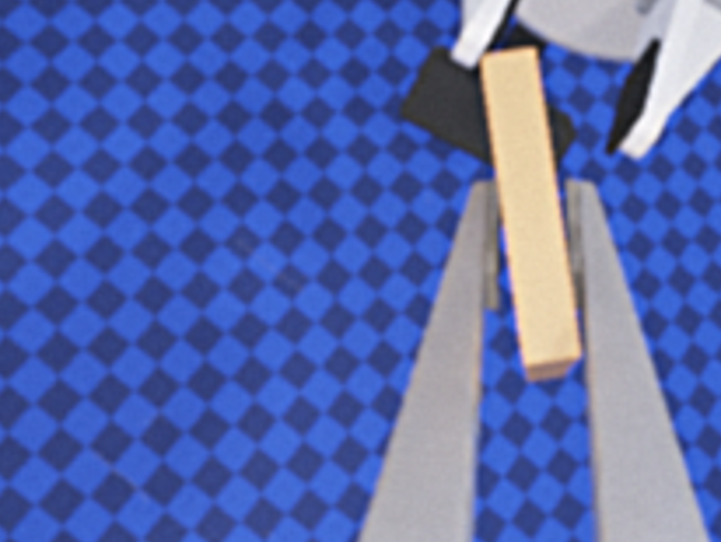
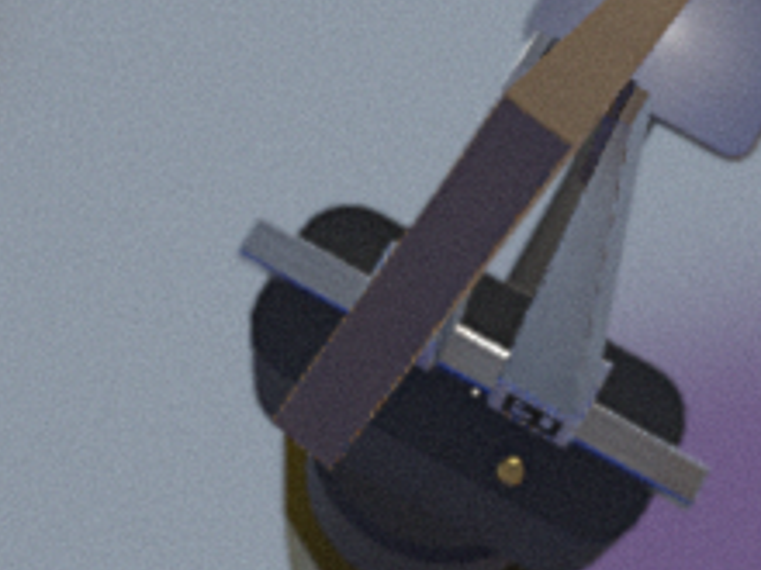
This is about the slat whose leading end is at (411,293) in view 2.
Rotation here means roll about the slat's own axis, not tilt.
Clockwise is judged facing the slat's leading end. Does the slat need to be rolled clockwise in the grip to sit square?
No
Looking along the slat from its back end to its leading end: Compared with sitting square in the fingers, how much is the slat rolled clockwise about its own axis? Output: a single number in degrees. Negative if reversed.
-8
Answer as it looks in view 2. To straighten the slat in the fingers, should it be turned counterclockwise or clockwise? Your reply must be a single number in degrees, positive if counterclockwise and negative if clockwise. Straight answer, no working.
8
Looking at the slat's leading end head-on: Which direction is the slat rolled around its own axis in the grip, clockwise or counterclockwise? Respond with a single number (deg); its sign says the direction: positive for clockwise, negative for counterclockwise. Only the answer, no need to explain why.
8
